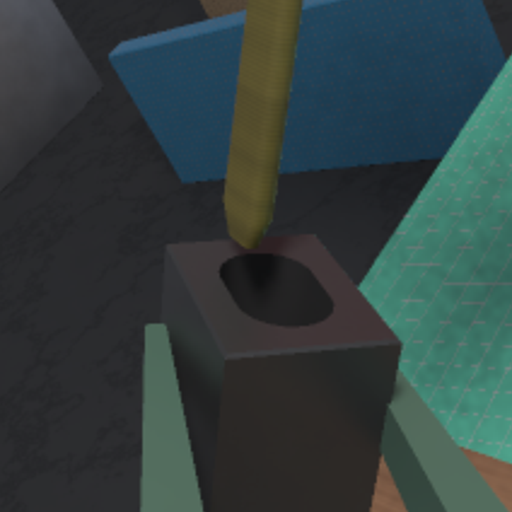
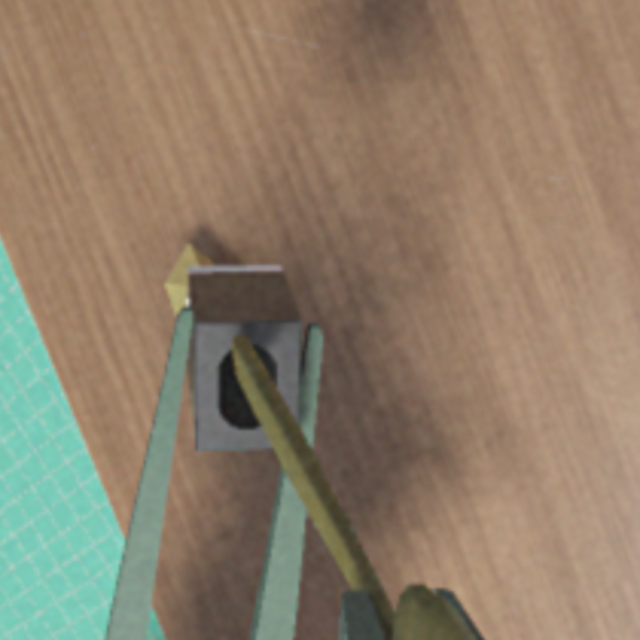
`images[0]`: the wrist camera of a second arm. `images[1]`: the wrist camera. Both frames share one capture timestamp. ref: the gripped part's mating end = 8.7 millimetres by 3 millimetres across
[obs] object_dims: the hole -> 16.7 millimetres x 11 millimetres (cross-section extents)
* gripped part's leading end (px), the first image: (243, 240)
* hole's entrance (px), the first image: (275, 287)
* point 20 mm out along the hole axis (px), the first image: (294, 122)
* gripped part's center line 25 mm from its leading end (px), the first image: (270, 29)
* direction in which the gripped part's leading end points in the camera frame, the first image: [-0.06, 0.92, 0.40]
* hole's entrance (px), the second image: (247, 387)
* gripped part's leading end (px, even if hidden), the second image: (239, 353)
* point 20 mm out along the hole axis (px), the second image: (256, 426)
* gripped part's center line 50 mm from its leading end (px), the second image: (283, 432)
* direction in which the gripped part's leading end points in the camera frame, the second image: [-0.09, -0.35, 0.93]
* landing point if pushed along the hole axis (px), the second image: (239, 349)
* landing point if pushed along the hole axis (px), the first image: (241, 257)

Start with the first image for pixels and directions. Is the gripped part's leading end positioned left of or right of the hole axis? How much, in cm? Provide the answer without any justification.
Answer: left, 0.4 cm

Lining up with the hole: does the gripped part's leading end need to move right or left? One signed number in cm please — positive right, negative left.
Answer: 0.4

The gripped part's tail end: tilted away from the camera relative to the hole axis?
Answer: yes

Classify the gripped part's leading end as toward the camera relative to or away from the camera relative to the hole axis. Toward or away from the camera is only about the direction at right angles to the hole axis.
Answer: away

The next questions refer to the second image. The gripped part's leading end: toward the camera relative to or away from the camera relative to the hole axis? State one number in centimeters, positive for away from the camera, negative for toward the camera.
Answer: -0.8

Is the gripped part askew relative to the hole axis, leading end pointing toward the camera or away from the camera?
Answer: away

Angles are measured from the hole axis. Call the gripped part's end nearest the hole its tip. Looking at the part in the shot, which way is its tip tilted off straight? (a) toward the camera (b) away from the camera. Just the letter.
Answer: b
